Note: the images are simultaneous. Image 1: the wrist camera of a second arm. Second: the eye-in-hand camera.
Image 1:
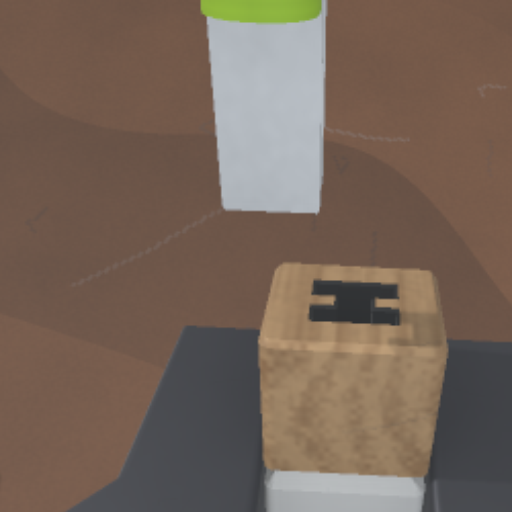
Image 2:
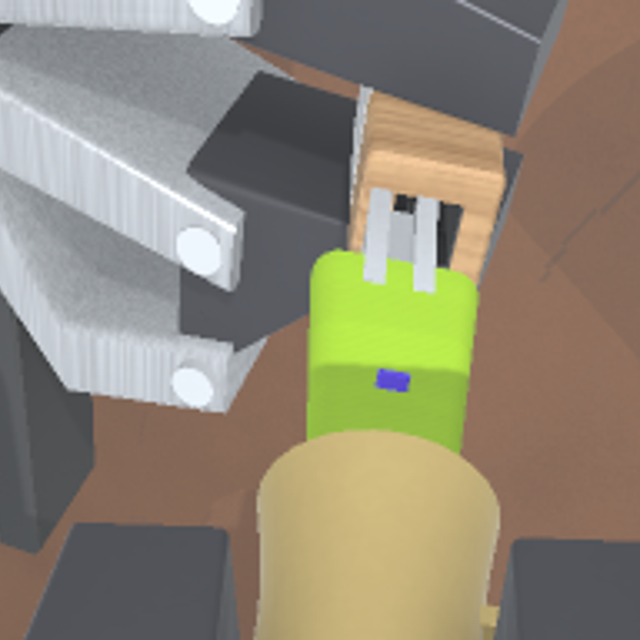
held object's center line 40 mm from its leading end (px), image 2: (371, 622)
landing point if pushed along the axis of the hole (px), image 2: (399, 170)

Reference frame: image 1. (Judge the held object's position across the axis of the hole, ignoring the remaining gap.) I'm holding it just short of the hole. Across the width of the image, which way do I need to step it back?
To the right.
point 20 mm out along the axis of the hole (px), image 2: (425, 389)

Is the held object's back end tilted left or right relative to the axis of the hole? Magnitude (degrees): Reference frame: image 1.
0°
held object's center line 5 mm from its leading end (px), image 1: (272, 89)
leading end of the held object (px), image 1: (275, 193)
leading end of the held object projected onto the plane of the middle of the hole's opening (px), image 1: (278, 319)
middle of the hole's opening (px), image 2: (423, 233)

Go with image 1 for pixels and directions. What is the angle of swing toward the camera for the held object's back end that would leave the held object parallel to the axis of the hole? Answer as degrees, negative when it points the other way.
-2

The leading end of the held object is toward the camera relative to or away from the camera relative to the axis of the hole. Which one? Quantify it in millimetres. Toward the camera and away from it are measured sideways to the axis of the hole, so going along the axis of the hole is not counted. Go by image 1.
toward, 3 mm

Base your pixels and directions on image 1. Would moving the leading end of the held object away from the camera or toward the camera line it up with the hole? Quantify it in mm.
away, 3 mm
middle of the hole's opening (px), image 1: (354, 301)

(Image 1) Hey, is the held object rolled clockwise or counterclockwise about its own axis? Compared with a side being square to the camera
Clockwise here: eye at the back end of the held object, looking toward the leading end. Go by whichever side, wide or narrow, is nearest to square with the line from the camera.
clockwise
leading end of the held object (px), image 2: (399, 224)
